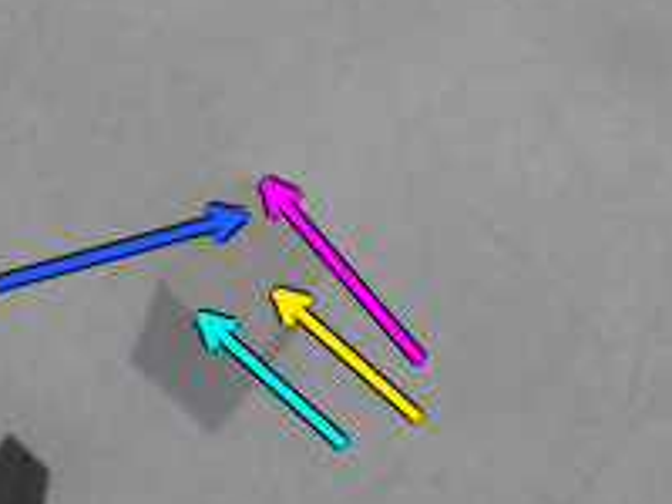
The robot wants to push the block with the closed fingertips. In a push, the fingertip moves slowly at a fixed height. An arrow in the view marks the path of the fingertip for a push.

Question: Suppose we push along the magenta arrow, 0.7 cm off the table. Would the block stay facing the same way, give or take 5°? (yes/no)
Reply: no
